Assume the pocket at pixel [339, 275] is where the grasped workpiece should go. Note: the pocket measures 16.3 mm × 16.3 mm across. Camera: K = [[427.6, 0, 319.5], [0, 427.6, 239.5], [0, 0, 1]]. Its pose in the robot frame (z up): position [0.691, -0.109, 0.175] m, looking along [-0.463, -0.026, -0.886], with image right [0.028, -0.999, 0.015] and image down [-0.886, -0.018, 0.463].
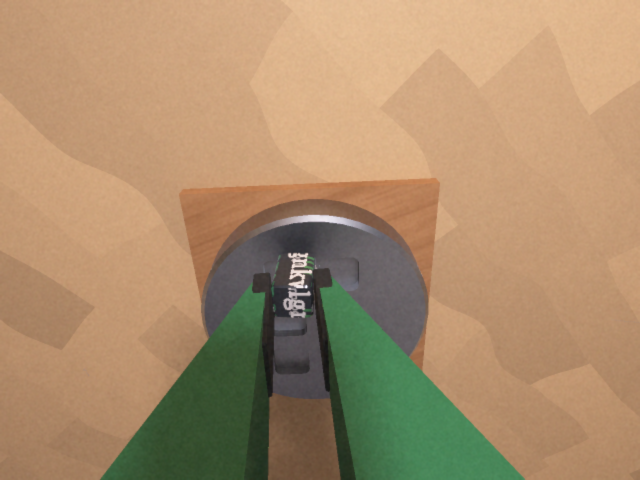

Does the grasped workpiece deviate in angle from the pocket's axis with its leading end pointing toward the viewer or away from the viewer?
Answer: toward
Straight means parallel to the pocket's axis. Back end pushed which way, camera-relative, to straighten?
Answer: Toward the camera.
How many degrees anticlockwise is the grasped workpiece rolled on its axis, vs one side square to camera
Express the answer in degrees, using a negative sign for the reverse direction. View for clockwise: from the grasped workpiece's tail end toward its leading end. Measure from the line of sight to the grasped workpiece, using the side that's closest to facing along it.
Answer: 12
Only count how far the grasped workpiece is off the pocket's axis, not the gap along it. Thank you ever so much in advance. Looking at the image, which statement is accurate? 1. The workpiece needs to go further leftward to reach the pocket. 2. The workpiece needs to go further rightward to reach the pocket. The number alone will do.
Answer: 2
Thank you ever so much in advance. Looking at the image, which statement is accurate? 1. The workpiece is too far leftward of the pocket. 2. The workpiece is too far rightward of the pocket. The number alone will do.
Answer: 1
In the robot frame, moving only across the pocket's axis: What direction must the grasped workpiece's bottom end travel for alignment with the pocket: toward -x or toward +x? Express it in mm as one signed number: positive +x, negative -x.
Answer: -7.5
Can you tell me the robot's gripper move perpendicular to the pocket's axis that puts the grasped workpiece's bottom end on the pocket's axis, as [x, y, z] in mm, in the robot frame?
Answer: [-7.5, -16.9, 0.0]
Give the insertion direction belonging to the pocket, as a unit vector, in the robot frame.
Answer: [0.00, 0.00, -1.00]
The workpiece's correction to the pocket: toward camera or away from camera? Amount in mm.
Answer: Away from camera, 8.3 mm.
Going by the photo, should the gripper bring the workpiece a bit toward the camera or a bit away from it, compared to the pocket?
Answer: A bit away from the camera, 8.3 mm.
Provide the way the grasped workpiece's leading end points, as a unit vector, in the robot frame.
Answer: [0.08, -0.07, -0.99]
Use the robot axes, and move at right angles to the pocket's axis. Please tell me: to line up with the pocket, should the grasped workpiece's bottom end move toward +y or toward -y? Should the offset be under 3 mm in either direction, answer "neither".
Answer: -y
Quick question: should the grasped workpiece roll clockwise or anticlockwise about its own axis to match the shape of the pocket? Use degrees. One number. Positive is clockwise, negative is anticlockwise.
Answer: 0
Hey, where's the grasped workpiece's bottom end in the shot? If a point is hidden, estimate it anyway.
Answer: (298, 268)
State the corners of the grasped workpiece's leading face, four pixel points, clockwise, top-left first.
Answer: (279, 254), (314, 253), (315, 281), (282, 281)
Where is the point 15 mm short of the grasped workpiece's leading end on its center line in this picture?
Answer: (293, 292)
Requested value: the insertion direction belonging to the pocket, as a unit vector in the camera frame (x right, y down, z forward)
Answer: [-0.02, -0.46, 0.89]
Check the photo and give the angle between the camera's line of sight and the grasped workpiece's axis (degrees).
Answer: 36
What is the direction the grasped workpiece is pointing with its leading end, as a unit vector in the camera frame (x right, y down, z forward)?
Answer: [0.06, -0.53, 0.85]
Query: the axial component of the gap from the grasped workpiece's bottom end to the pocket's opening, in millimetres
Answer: 7.4
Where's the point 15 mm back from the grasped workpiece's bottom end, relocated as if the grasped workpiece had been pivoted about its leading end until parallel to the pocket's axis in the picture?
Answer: (296, 290)
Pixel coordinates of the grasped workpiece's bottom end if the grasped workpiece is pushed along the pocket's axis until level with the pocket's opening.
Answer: (298, 258)
